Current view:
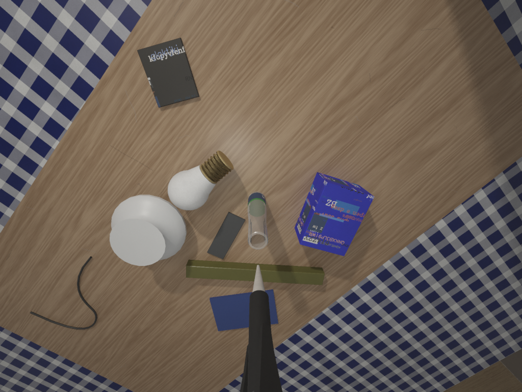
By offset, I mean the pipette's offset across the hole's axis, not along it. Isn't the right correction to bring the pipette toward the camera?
Yes

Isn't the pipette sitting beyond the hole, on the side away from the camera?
Yes

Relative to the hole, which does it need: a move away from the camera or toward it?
toward
